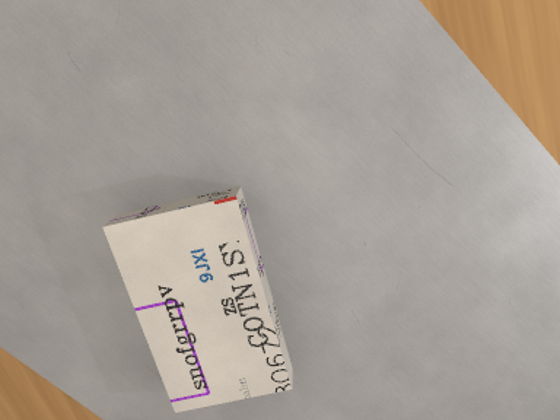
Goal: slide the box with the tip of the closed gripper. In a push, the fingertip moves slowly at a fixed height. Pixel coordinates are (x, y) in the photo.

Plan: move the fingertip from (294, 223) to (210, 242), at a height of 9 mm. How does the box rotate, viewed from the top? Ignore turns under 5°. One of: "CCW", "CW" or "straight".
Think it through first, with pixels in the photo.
In the photo, it goes mostly left.
The center of mass is at (206, 304).
The push's line passes above the center of mass.
Pushing left, above the center of mass, turns it counterclockwise.
Answer: CCW
